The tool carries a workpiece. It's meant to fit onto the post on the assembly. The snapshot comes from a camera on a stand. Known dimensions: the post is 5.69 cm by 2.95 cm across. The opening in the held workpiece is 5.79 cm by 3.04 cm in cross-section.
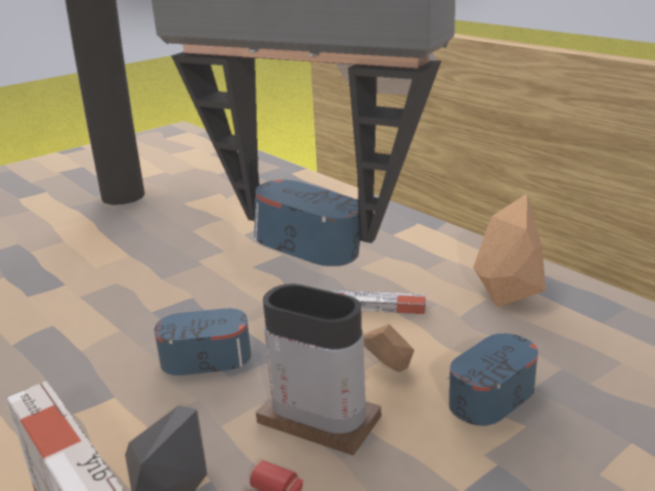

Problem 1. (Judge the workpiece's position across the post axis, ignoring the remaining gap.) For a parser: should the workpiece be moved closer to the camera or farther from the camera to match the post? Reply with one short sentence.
It should be moved closer to the camera.
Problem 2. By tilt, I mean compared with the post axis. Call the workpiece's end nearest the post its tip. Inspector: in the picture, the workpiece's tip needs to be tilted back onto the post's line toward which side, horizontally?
Right
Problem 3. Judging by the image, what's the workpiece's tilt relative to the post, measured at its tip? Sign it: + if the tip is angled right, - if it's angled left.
-8°
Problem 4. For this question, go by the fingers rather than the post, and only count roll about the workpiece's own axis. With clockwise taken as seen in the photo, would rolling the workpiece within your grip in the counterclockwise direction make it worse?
No
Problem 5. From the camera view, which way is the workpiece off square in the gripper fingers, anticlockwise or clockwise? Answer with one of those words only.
clockwise
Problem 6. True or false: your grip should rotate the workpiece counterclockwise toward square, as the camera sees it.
True
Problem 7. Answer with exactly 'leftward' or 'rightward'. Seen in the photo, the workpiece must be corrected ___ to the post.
rightward
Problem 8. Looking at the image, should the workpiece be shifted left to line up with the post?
No
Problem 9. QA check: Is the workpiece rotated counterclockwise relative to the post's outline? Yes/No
No
